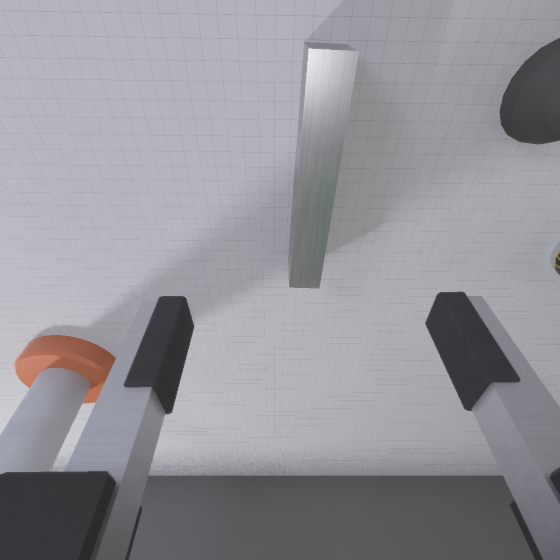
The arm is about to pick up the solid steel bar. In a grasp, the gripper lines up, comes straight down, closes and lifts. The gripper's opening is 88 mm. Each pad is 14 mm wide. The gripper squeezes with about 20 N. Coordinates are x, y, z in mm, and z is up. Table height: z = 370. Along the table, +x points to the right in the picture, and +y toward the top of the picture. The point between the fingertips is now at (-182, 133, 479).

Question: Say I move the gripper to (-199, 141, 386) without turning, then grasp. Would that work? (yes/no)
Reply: yes
